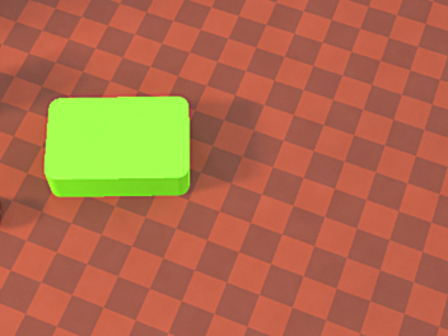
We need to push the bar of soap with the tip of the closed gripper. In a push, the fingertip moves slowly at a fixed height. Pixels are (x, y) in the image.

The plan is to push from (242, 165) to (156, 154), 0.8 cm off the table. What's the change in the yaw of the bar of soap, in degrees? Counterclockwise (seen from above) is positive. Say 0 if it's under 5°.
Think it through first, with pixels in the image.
In the image, it goes mostly left.
The center of mass is at (119, 146).
The push's line passes through the center of mass.
Pushing left, through the center of mass, slides it with almost no turn.
Answer: 0
